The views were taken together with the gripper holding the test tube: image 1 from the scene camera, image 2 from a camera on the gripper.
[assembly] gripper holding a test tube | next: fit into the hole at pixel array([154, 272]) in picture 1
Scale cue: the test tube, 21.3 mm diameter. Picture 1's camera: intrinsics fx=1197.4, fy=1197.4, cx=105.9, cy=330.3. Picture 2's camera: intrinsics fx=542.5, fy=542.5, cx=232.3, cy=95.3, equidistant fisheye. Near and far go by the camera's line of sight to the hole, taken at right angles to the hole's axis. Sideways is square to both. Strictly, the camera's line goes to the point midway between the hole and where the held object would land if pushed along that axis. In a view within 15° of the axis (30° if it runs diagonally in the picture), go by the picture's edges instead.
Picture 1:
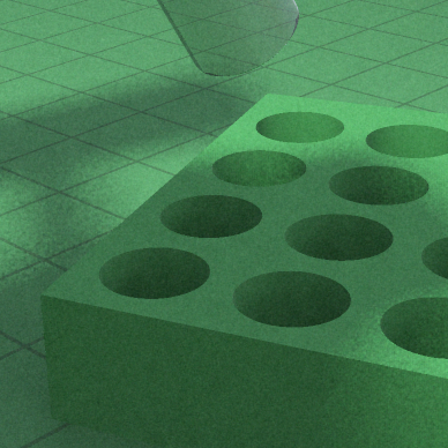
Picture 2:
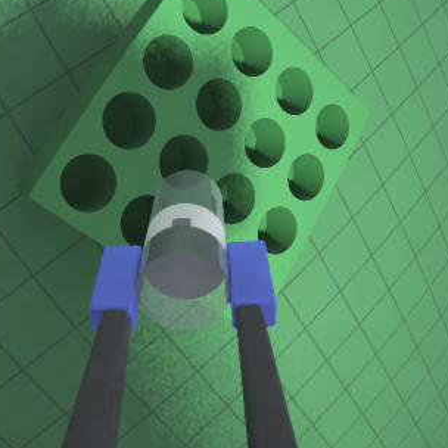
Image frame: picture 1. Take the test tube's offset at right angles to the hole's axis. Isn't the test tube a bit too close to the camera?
No
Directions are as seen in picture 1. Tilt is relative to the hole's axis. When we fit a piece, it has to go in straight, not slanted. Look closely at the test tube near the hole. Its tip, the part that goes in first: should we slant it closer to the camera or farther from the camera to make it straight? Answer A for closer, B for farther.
A
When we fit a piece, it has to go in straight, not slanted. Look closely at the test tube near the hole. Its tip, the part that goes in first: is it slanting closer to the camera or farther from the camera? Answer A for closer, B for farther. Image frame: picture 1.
B
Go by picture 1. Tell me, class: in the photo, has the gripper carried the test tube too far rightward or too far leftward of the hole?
It has carried it too far rightward.
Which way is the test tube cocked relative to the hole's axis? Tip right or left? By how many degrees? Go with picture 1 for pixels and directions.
24 deg right
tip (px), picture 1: (246, 37)
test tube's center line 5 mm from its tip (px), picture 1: (236, 17)
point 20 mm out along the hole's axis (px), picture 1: (151, 181)
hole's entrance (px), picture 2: (88, 183)
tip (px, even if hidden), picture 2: (188, 200)
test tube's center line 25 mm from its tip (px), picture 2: (186, 235)
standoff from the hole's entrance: 47 mm
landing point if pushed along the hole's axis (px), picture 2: (133, 185)
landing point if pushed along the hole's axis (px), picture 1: (245, 265)
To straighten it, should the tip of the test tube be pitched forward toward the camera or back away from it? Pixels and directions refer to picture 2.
The tip should be pitched forward toward the camera.
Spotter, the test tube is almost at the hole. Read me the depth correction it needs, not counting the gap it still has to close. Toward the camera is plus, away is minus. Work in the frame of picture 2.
+18 mm
